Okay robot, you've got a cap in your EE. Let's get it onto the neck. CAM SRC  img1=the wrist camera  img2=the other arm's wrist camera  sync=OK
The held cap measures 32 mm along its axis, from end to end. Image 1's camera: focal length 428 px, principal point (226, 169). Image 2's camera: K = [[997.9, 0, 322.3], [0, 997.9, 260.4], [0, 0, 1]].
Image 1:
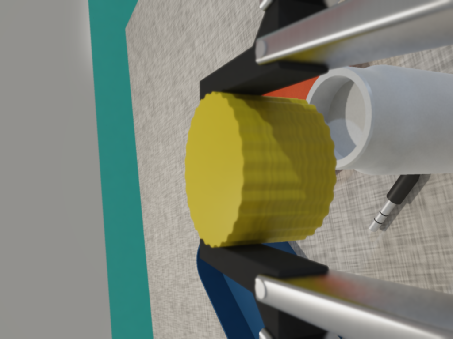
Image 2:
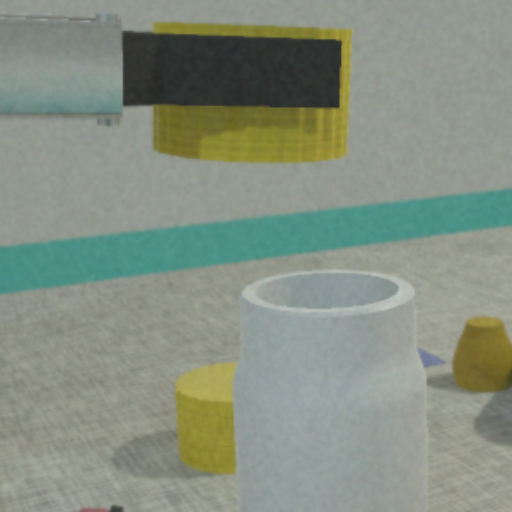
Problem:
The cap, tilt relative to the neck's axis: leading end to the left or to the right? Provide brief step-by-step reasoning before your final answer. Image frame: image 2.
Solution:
Leading end at (250, 150)
30 mm back along its center line: (253, 32)
If it were straight, that would be at (245, 32)
The difference has a component of 7.7 px to the right
At about 3.94 px/mm, that's 7.7 / 3.94 = 2.0 mm
Its tail end leans asin(2.0 / 30) = 4° that way, so its leading end points to the left
Final answer: left
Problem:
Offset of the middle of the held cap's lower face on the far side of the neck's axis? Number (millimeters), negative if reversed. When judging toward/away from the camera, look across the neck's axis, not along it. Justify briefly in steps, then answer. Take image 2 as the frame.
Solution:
Image 2: leading end at (250, 150), neck at (326, 289)
Image 1: leading end at (291, 169), neck at (333, 118)
Let g be the gap along the axis, d the offset away from image 2's camera, and s the offset to the right in image 2
s ≈ -18.1 mm
In image 2 it looks 36.8 mm out along the axis: 0.97 g + 0.25 d + 0.01 s = 36.8
In image 1 it looks 19.0 mm across the axis (down is positive): 1.0 d - 0.02 s = 19.0
Solving: g = 33.3 mm, d = 18.6 mm
Final answer: 18.6
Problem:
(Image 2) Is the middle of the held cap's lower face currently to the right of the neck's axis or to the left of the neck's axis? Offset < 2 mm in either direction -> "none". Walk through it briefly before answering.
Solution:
Leading end at (250, 150), neck at (326, 289)
Gap along the axis ≈ 33.4 mm
Pushed straight on, it lands at (256, 274)
Its miss has a component of 70.0 px to the left
Scale that way ≈ 3.86 px/mm
Offset = 70.0 / 3.86 = 18.1 mm
Final answer: left
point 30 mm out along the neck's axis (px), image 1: (274, 115)
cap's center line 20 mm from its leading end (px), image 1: (241, 169)
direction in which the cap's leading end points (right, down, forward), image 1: [0.91, 0.00, 0.41]
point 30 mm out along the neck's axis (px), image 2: (323, 170)
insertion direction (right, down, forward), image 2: [0.03, 0.98, 0.22]
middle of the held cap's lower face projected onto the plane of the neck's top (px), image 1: (360, 168)
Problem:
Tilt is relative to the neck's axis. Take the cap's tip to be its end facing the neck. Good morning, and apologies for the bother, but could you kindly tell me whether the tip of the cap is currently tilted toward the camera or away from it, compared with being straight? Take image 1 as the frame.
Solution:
Toward
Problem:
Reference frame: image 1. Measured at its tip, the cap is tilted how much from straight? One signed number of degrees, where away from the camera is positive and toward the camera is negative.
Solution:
-4°
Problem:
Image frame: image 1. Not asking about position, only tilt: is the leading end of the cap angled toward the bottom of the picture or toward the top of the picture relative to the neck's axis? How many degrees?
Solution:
1° down
